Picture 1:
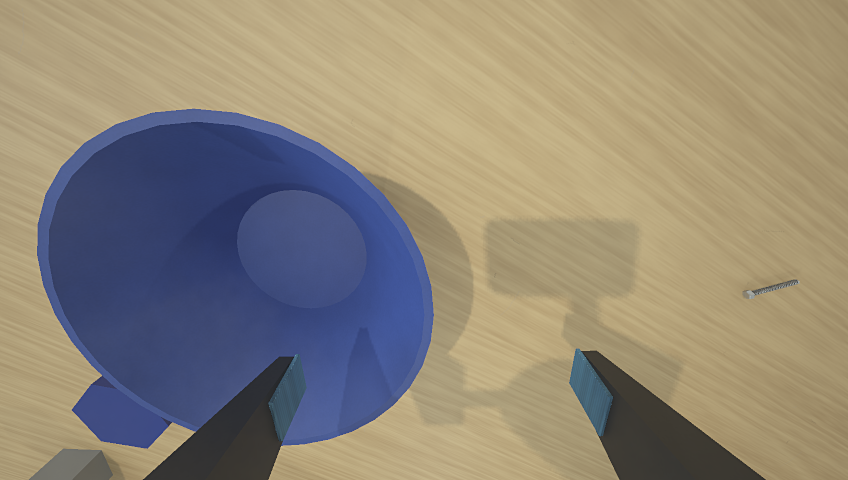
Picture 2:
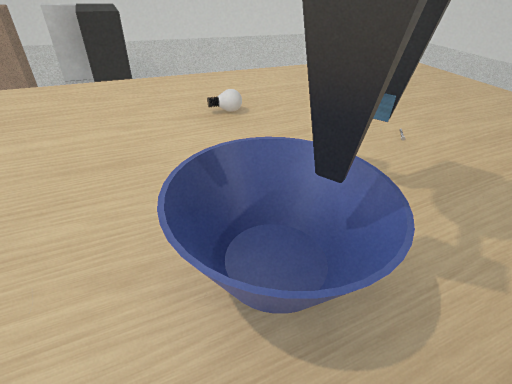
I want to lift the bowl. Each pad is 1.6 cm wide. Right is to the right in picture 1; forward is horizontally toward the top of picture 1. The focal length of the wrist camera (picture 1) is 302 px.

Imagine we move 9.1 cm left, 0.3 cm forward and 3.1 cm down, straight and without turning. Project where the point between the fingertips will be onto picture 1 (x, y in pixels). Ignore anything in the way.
(235, 311)

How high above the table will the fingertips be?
3.7 cm

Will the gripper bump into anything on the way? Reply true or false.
true

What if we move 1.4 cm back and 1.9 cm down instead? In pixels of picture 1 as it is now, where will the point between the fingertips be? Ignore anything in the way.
(435, 360)

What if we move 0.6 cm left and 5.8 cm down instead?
(422, 288)
